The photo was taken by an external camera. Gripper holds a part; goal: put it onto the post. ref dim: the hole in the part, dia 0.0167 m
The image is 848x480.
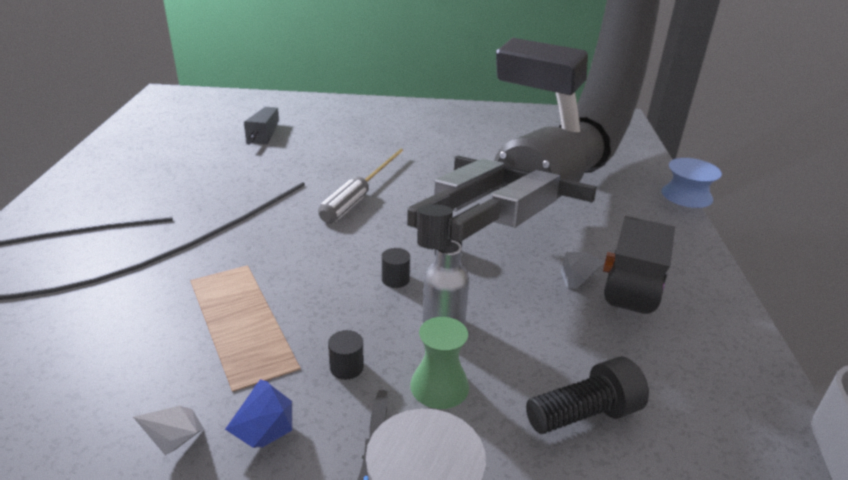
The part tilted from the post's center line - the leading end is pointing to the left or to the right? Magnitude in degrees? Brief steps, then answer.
Leading end at (434, 243)
20 mm back along its center line: (435, 211)
If it were straight, that would be at (435, 214)
The difference has a component of 0.7 px to the left
At about 1.73 px/mm, that's 0.7 / 1.73 = 0.4 mm
Its top leans asin(0.4 / 20) = 1° that way, so its leading end points to the right
Answer: Right, 1 degree
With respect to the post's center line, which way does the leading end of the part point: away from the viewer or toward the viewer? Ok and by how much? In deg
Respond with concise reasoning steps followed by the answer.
Leading end at (434, 243)
20 mm back along its center line: (435, 211)
If it were straight, that would be at (435, 214)
The difference has a component of 3.8 px away from the viewer
At about 0.9 px/mm, that's 3.8 / 0.9 = 4.2 mm
Its top leans asin(4.2 / 20) = 12° that way, so its leading end points toward the viewer
Answer: Toward, 12 degrees
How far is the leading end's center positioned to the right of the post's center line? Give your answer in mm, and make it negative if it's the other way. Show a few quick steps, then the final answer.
Leading end at (434, 243), post at (449, 247)
Gap along the axis ≈ 3.4 mm
Pushed straight on, it lands at (434, 248)
Its miss has a component of 15.0 px to the left
Scale that way ≈ 1.68 px/mm
Offset = 15.0 / 1.68 = 8.9 mm
Answer: -8.9
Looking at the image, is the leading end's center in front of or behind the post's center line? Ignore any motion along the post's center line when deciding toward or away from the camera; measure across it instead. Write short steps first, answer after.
Leading end at (434, 243), post at (449, 247)
Gap along the axis ≈ 3.4 mm
Pushed straight on, it lands at (434, 248)
Its miss has a component of 2.0 px toward the viewer
Scale that way ≈ 0.94 px/mm
Offset = 2.0 / 0.94 = 2.1 mm
Answer: In front
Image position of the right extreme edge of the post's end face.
(461, 247)
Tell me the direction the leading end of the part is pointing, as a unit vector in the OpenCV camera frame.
[-0.02, 0.93, 0.37]
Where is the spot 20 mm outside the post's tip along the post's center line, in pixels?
(451, 218)
